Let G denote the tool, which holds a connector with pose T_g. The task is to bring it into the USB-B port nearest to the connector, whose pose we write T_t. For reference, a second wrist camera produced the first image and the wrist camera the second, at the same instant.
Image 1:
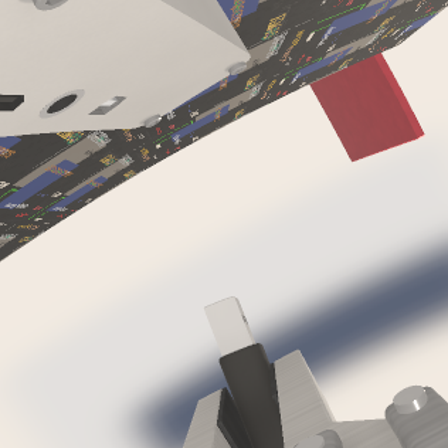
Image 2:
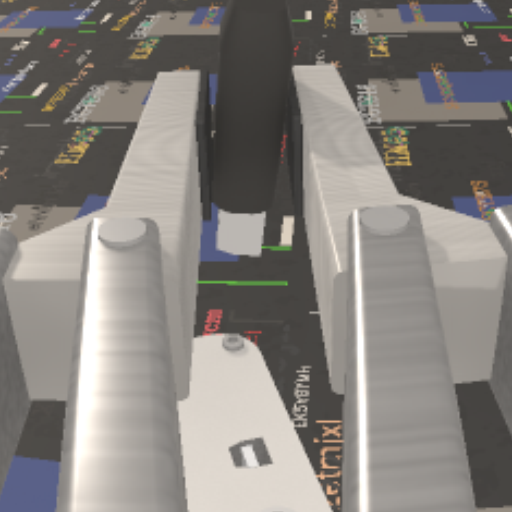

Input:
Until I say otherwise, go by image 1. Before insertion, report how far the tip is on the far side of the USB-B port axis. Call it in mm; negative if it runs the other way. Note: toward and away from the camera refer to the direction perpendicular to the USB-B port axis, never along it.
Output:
-0.1
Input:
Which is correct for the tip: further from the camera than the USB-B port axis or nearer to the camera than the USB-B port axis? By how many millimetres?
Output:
0.1 mm nearer
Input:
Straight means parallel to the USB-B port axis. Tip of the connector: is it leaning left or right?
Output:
Right.
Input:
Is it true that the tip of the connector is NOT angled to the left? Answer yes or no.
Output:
yes
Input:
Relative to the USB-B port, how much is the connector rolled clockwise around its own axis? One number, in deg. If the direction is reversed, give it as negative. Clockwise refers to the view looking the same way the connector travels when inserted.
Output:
+13
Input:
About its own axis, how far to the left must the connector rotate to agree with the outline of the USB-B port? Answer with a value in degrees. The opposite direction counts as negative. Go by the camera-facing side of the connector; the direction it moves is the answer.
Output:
+13
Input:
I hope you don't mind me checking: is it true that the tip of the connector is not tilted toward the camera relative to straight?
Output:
Yes
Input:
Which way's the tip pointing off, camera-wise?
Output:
Away from the camera.
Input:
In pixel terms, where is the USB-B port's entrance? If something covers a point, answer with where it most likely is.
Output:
[109, 105]
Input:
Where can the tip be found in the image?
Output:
[221, 302]
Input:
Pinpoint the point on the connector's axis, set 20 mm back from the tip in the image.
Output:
[252, 383]
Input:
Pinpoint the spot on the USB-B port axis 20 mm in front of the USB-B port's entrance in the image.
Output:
[150, 178]
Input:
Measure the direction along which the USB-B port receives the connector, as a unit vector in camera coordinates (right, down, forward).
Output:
[-0.48, -0.84, -0.25]
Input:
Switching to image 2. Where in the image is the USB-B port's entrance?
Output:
[249, 453]
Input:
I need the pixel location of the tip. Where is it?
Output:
[238, 238]
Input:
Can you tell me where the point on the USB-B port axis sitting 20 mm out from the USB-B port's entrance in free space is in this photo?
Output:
[245, 383]
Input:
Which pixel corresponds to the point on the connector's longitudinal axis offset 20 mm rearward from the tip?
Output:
[246, 153]
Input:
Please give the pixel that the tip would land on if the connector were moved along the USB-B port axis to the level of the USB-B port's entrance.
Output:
[249, 453]
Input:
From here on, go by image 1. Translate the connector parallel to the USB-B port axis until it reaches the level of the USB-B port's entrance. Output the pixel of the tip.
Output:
[108, 105]
